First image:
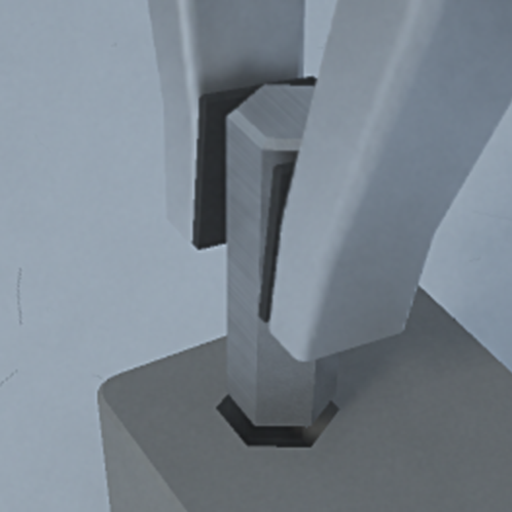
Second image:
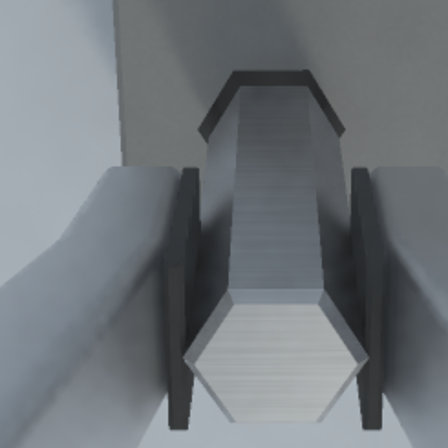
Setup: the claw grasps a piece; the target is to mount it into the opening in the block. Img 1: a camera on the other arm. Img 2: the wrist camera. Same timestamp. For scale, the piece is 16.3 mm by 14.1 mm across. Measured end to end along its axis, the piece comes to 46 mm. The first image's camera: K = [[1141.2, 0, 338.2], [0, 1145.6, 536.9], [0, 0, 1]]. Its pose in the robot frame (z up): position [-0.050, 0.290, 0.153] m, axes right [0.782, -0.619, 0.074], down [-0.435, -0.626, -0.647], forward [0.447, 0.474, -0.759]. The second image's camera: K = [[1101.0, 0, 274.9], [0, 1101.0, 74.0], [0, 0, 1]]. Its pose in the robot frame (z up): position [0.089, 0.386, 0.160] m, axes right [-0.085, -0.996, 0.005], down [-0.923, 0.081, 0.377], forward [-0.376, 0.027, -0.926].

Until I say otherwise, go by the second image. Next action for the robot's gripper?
It's lined up and straight, so push it straight in.

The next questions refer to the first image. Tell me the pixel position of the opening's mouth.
(278, 408)

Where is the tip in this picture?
(281, 397)

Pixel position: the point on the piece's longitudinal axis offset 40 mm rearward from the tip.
(292, 159)

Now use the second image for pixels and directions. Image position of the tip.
(273, 134)

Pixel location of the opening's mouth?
(271, 129)

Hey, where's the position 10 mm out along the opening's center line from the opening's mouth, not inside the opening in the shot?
(271, 165)

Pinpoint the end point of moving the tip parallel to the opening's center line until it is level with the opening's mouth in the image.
(273, 127)

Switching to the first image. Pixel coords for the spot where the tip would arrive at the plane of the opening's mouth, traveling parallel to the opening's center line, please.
(280, 409)
